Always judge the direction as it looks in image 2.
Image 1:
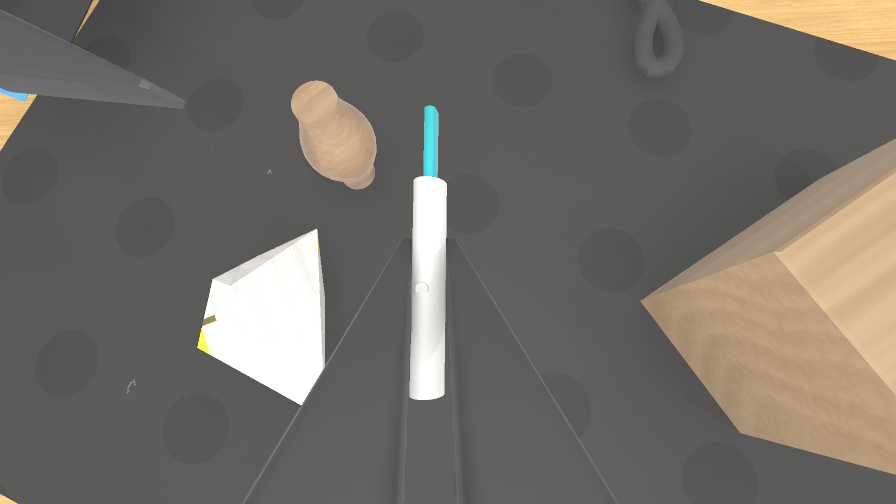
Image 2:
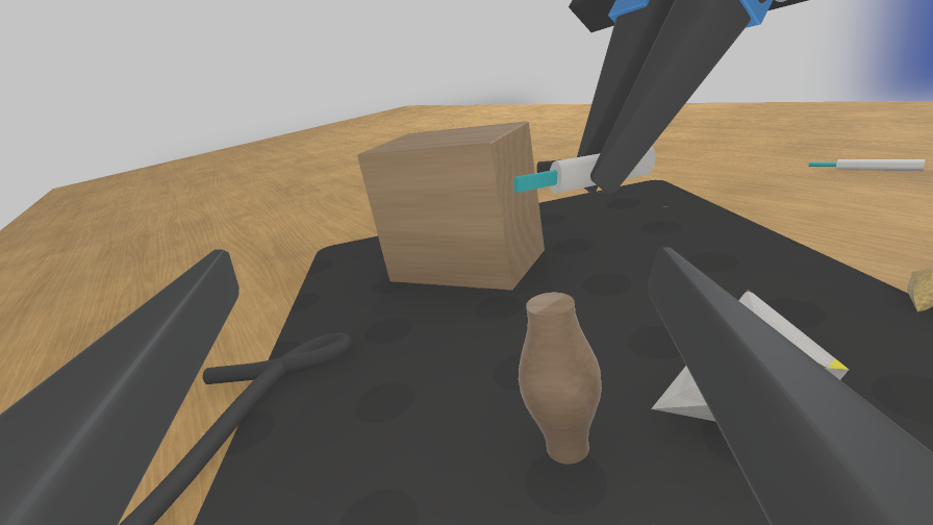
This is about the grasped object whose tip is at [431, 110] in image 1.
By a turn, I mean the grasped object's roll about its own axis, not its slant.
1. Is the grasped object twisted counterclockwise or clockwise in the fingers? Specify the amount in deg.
Clockwise, 14°
